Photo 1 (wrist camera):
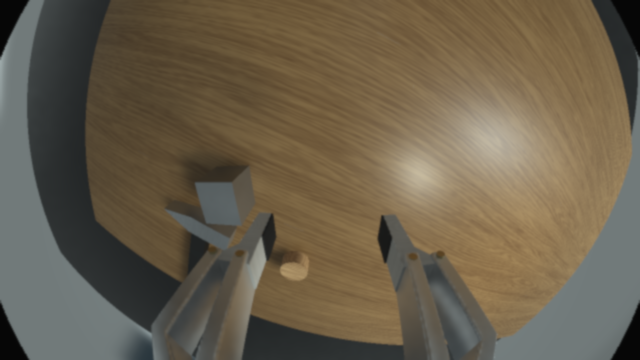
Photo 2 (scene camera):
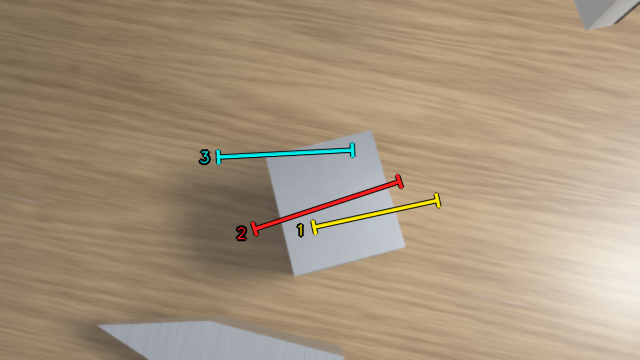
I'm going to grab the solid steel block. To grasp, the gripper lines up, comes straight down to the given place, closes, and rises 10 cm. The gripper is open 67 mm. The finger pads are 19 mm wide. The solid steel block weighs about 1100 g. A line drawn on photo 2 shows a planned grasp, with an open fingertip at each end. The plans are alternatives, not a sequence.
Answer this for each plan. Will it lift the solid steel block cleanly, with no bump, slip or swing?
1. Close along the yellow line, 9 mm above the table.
No
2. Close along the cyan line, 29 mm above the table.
No
